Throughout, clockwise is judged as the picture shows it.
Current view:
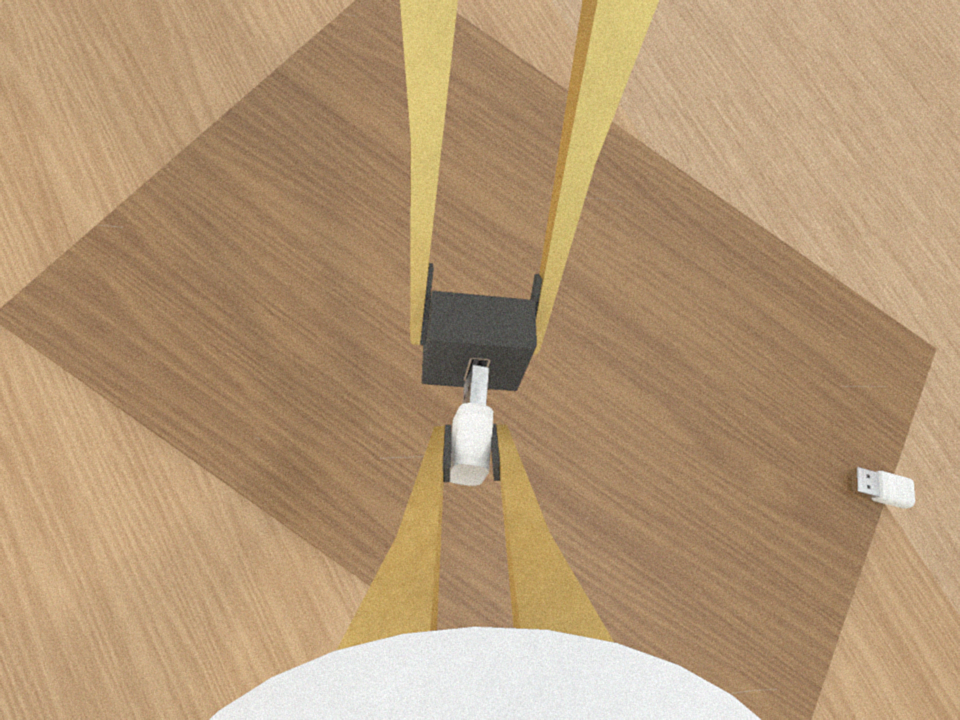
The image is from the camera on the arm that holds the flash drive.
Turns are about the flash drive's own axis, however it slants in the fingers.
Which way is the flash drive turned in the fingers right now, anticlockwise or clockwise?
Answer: clockwise
